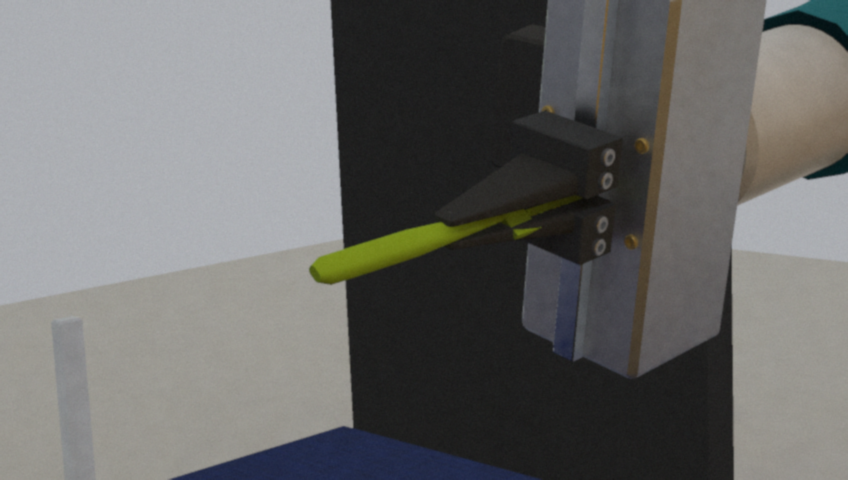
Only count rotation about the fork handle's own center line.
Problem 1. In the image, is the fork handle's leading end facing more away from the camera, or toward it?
toward
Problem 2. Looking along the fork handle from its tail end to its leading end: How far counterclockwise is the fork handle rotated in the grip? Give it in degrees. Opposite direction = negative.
30
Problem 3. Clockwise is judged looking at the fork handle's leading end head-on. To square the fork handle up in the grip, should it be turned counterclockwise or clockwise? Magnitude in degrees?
30° counterclockwise
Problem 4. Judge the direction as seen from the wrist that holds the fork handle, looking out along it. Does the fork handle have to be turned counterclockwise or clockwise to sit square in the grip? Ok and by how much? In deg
30° clockwise
